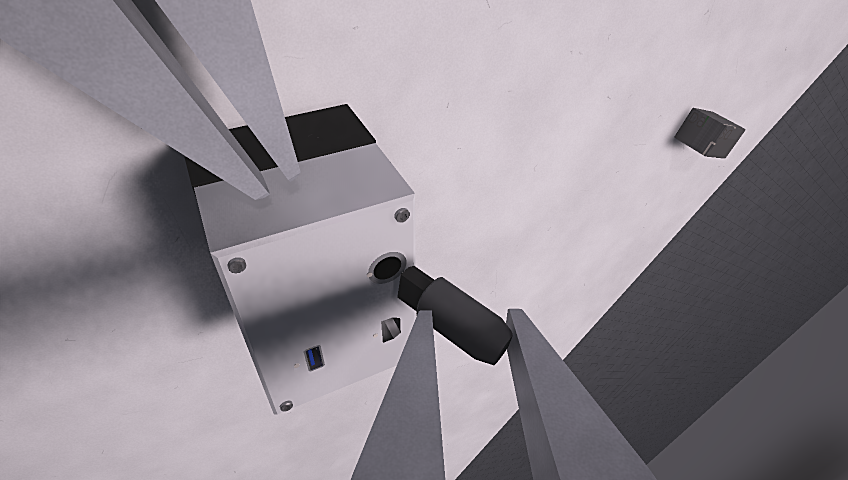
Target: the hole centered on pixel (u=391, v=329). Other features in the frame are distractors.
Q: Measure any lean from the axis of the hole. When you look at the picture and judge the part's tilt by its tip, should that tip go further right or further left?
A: The tip should go further right.
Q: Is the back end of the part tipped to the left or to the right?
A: right
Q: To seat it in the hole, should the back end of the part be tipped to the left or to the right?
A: left
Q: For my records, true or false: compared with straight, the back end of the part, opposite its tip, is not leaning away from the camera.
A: False
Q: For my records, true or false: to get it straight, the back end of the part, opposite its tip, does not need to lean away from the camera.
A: True
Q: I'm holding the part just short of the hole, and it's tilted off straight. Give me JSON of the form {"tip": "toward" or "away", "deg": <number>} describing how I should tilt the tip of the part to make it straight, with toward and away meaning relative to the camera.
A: {"tip": "away", "deg": 17}
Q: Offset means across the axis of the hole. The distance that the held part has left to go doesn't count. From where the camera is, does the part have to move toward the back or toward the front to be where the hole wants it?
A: back
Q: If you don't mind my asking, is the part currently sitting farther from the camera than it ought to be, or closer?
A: closer
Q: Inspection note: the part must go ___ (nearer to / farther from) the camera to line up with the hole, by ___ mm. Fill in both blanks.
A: Farther from, 30.5 mm
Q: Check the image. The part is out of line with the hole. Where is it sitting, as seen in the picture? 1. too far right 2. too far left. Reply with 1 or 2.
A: 1
